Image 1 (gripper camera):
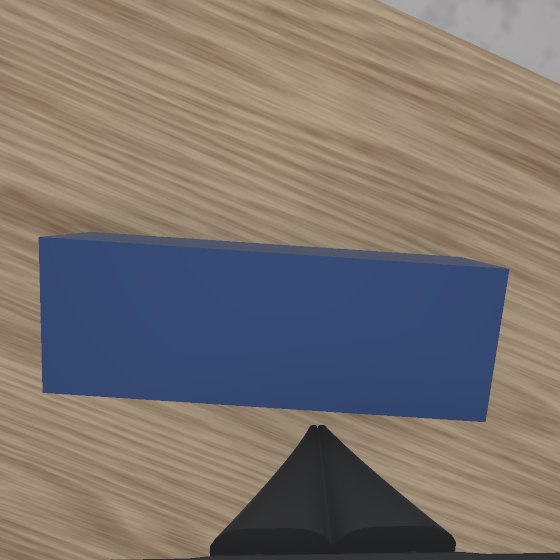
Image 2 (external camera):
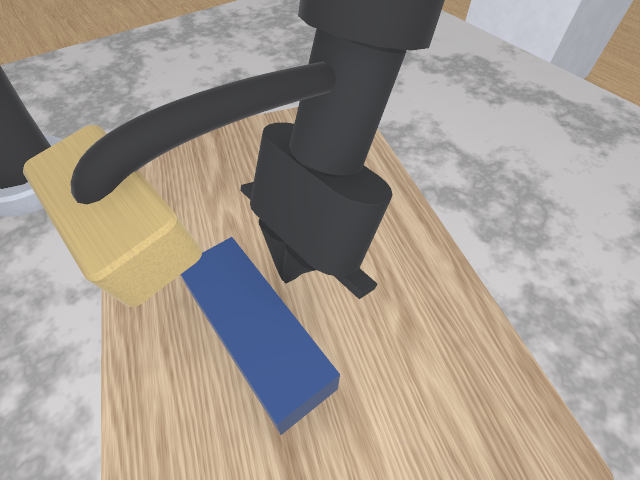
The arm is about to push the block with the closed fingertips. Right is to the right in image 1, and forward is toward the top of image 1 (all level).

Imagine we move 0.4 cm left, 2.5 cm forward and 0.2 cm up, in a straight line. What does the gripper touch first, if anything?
The block

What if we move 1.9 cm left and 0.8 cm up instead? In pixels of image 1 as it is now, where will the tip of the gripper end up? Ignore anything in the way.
(261, 447)
